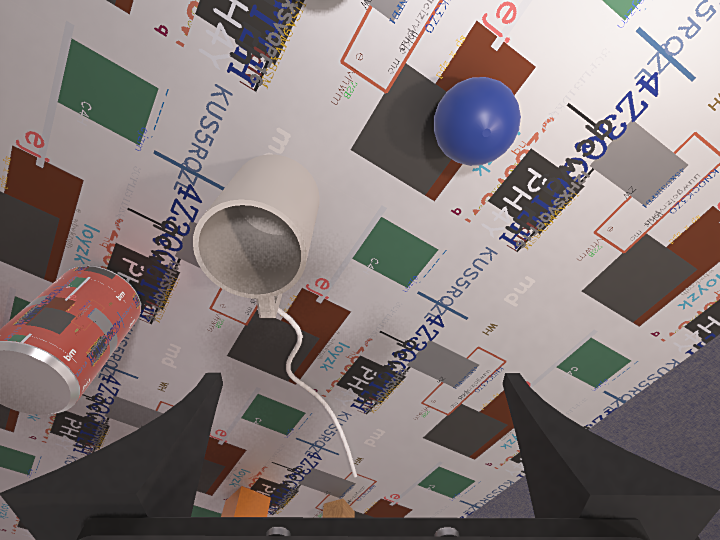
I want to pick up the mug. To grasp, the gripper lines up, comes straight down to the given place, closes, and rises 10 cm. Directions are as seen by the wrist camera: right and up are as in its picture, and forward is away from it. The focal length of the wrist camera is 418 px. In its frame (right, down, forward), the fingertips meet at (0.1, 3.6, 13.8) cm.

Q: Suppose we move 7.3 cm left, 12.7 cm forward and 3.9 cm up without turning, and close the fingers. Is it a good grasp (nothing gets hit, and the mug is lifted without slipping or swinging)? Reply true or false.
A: false

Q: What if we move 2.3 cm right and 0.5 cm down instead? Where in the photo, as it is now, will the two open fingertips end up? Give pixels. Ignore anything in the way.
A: (290, 393) and (572, 393)

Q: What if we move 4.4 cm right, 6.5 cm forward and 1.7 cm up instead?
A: (357, 308) and (549, 308)
